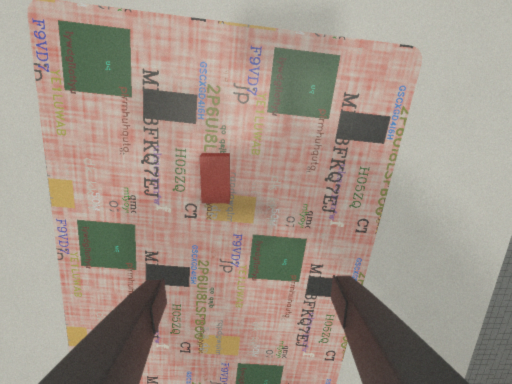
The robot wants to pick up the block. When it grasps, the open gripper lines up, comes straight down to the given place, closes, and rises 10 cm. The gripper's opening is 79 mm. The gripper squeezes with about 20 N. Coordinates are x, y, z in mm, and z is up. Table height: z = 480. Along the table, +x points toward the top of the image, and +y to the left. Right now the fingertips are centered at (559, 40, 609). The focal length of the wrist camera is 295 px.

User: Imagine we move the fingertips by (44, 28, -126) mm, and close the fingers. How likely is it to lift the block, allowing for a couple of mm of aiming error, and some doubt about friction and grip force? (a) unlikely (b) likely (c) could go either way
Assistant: c

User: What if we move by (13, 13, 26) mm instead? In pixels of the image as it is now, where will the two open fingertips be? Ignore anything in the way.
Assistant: (109, 307) and (318, 302)

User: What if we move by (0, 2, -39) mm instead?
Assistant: (180, 248) and (311, 246)

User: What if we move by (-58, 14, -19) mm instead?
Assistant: (160, 352) and (292, 348)

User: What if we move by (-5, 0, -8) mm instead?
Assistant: (171, 289) and (326, 285)

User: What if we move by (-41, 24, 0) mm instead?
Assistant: (126, 358) and (279, 354)

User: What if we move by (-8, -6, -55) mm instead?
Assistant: (198, 247) and (317, 244)

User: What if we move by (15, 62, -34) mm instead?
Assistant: (67, 231) and (209, 228)
